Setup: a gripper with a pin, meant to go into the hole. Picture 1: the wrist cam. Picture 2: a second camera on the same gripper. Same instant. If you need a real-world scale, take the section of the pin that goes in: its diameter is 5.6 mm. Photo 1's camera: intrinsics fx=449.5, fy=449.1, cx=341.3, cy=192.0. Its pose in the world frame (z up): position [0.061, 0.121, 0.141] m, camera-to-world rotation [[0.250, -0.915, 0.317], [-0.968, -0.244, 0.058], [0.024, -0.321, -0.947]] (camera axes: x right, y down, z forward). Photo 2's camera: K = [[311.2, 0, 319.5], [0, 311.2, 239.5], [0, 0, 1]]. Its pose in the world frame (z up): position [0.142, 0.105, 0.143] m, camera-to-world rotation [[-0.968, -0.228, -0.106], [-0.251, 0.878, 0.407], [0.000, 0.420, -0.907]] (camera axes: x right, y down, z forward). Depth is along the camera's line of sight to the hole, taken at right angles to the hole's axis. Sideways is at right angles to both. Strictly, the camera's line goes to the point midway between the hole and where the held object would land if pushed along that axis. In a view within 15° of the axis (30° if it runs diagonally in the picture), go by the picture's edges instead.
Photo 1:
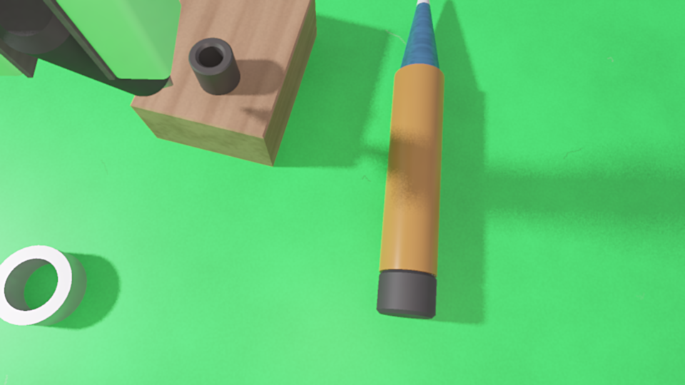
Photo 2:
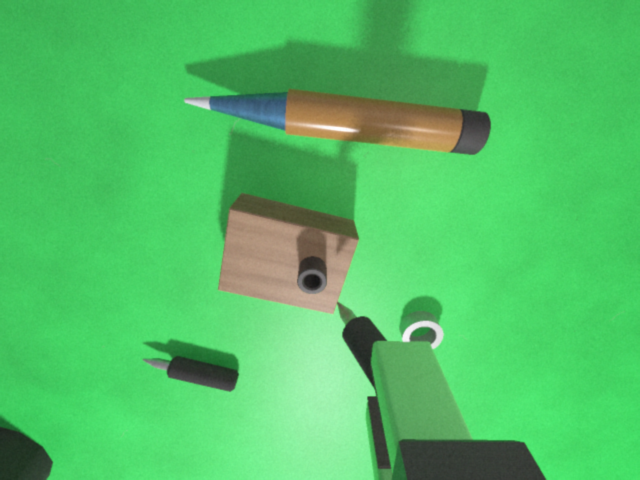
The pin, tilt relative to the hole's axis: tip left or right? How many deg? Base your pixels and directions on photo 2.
21° left
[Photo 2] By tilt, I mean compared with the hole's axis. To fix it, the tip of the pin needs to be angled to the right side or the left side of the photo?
It needs to be angled to the right side.
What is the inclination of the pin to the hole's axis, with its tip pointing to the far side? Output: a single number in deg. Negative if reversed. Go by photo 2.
-2
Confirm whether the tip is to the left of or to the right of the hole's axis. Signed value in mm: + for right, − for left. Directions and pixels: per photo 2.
10.5
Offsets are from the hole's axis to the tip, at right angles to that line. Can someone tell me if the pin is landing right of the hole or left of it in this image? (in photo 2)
It's landing right of it.
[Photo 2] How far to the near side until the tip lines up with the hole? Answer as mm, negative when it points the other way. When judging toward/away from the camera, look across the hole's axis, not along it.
9.1
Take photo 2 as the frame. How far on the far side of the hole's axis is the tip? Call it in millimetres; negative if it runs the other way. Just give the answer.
9.1
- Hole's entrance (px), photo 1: (210, 55)
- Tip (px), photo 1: (171, 84)
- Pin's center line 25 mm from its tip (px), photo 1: (127, 61)
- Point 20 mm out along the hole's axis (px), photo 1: (189, 3)
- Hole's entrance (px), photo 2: (312, 282)
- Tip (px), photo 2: (337, 302)
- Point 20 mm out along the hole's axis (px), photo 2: (310, 312)
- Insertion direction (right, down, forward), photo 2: [0.00, -0.42, 0.91]
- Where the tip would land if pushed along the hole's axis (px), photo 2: (337, 299)
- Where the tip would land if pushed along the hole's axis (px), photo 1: (174, 88)
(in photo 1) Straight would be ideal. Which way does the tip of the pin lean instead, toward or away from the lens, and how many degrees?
Away from the lens, 18°
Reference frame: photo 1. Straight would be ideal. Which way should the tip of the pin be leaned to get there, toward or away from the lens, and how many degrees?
Toward the lens, 18°
